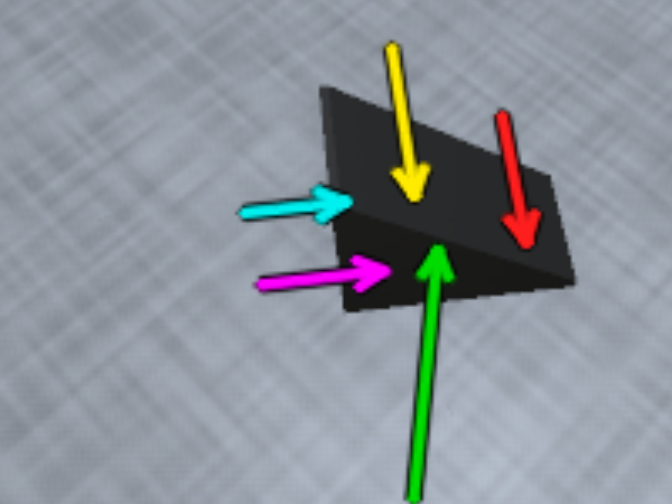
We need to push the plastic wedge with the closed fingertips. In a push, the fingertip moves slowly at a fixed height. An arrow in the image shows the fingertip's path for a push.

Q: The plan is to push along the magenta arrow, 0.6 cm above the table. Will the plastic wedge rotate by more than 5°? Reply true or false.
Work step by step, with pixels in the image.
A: The push goes from (261, 284) to (384, 270).
In the image, it goes mostly right.
The center of mass is at (418, 214). Projected to the push's height, it's at (418, 235).
The push's line passes below the center of mass.
Pushing right, below the center of mass, turns it counterclockwise.
Answer: true
